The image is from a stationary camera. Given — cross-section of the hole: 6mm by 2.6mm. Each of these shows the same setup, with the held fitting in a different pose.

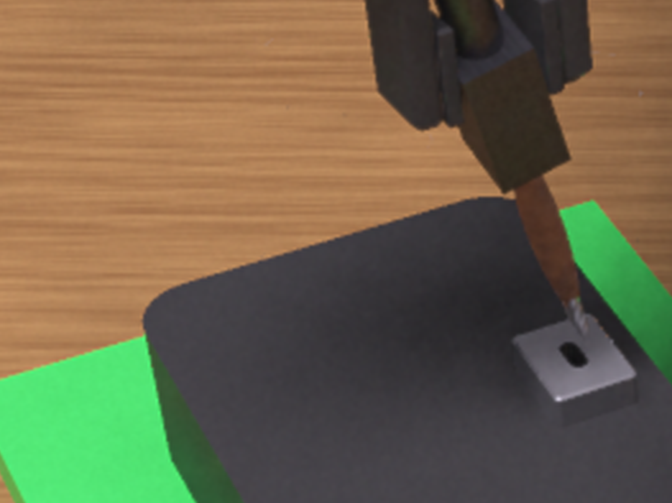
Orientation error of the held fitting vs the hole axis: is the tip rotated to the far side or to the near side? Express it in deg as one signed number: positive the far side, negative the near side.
8
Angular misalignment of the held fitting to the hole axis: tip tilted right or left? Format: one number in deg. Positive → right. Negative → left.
11
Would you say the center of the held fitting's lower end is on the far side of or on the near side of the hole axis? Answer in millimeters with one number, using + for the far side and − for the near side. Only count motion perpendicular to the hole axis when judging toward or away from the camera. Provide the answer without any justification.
2.6
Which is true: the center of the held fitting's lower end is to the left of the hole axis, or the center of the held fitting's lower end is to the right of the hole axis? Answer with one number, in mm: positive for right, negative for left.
1.6
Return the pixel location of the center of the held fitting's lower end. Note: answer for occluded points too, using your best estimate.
(583, 335)
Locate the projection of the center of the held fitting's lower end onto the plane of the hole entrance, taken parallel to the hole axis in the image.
(584, 343)
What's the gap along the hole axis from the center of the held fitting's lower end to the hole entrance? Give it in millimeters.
1.4 mm

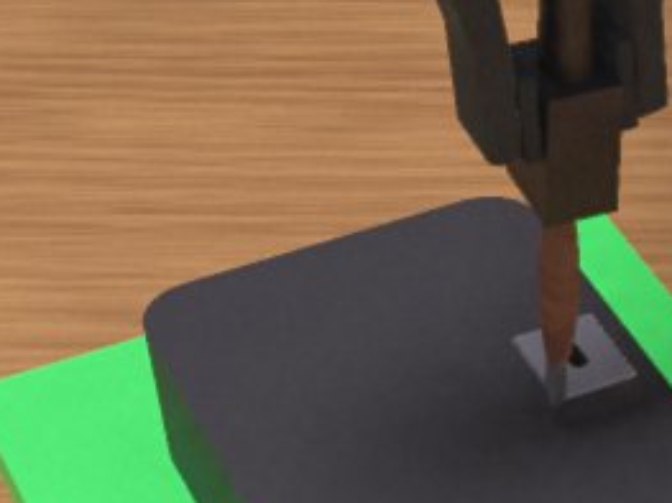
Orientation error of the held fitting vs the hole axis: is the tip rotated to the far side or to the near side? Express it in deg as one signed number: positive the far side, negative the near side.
2
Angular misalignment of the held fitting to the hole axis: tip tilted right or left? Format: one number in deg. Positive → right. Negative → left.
-5
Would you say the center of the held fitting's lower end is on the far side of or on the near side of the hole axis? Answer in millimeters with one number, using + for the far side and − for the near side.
-11.4
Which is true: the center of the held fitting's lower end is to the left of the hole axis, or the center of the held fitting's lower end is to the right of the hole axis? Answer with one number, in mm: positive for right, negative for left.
-3.2
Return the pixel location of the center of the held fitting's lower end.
(555, 404)
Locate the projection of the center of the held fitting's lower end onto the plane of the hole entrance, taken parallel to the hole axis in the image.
(555, 405)
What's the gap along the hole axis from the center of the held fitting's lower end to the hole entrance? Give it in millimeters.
0.2 mm

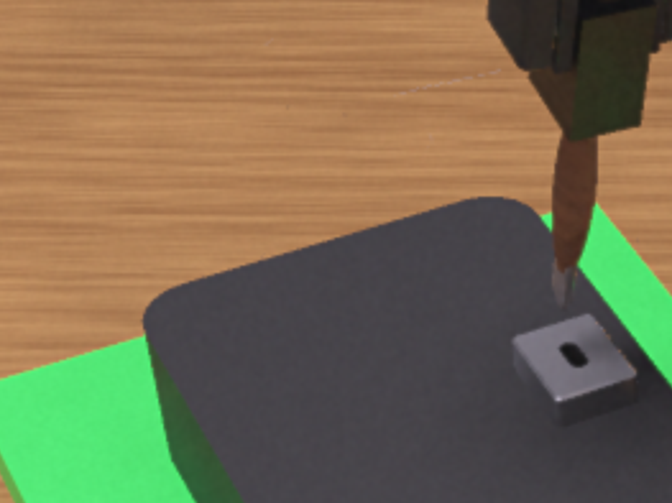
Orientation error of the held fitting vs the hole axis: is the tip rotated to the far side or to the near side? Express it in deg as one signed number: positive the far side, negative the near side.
7
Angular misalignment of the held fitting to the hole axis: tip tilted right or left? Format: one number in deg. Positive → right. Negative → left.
-8
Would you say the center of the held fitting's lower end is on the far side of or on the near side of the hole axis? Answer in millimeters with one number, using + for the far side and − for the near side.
-0.2
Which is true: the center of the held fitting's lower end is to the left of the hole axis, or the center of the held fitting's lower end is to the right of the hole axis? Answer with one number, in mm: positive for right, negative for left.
-1.3
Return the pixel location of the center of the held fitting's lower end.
(561, 305)
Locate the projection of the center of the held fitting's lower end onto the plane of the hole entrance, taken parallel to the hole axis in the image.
(564, 356)
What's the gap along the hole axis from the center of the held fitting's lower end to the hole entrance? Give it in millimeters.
9.5 mm

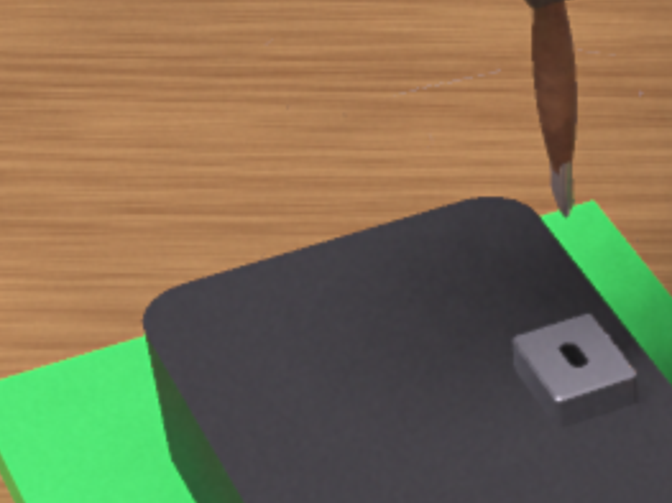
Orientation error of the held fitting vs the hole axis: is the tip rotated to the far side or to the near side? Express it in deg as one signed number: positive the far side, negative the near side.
0
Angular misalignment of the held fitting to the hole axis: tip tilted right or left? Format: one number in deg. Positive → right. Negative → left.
0
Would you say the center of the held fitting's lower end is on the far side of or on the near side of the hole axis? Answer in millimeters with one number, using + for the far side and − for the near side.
0.0
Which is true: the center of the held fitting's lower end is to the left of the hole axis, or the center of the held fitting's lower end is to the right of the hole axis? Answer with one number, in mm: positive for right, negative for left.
0.0
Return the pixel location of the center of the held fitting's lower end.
(564, 213)
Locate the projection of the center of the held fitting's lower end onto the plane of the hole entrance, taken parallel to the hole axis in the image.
(573, 354)
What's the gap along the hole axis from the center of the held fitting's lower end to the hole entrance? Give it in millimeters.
25.6 mm

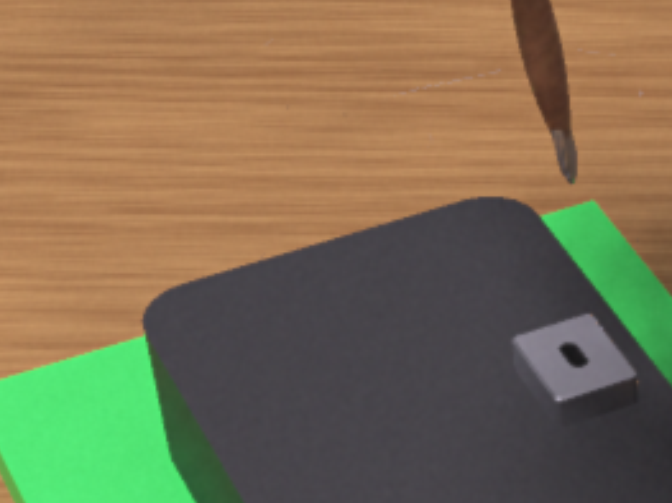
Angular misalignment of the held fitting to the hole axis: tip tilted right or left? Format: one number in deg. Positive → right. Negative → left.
8
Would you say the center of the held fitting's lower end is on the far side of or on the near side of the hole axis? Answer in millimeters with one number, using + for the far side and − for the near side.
2.6
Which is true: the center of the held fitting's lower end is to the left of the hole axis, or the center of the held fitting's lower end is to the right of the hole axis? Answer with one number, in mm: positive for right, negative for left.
1.6
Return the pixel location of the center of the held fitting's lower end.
(573, 179)
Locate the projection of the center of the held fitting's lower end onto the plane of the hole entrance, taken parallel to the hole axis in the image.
(583, 343)
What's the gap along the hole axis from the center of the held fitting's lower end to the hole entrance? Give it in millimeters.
29.4 mm

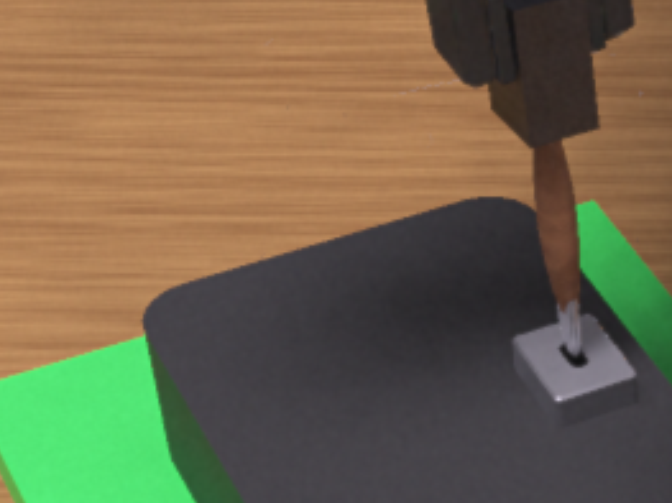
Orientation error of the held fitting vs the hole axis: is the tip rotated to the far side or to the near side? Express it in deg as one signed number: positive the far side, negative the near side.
-7
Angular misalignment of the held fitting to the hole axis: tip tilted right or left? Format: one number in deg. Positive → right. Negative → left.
3
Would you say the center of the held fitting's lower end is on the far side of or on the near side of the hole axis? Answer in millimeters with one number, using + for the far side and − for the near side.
-0.1
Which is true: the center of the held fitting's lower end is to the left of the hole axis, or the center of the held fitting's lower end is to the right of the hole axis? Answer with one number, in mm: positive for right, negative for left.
0.0
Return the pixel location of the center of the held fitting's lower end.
(573, 352)
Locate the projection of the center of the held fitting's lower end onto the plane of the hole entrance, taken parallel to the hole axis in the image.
(573, 355)
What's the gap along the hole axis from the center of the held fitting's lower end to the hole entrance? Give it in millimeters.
0.5 mm

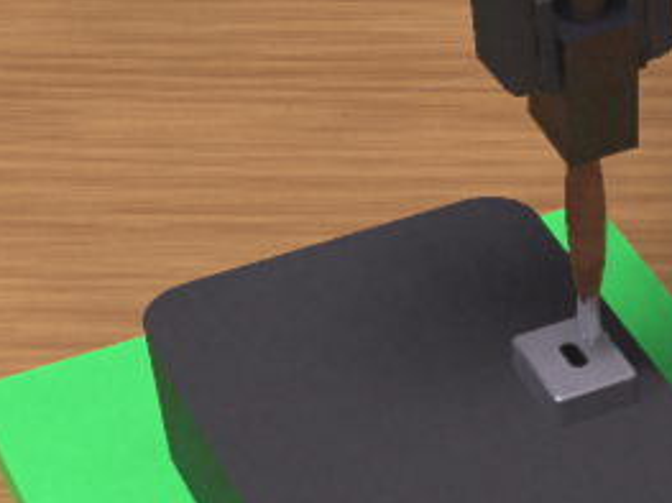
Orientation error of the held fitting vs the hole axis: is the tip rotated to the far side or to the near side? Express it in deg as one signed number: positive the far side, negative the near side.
4
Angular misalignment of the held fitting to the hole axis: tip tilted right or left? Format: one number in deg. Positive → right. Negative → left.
-1
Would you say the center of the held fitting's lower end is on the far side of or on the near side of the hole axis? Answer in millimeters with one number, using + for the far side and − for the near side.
1.1
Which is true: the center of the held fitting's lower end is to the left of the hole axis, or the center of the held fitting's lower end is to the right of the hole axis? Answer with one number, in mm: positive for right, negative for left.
2.5
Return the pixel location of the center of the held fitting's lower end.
(589, 338)
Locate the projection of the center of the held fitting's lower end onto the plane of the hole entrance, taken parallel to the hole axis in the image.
(590, 349)
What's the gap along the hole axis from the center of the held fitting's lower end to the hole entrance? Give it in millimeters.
2.1 mm

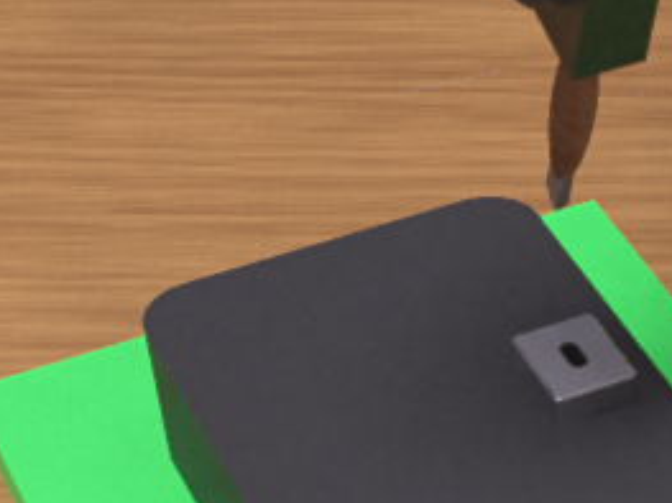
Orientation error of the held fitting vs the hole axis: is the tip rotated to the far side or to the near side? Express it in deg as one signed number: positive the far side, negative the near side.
19
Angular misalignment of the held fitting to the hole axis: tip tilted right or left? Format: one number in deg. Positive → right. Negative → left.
-9
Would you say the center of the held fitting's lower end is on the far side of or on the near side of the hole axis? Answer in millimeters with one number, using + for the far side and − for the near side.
-0.4
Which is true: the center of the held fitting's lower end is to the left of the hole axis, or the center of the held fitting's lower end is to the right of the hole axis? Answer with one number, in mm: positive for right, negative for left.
-1.2
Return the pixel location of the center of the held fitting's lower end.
(555, 204)
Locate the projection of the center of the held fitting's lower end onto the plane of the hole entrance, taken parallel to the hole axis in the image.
(565, 357)
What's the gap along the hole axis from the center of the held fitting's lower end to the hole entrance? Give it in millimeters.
27.5 mm
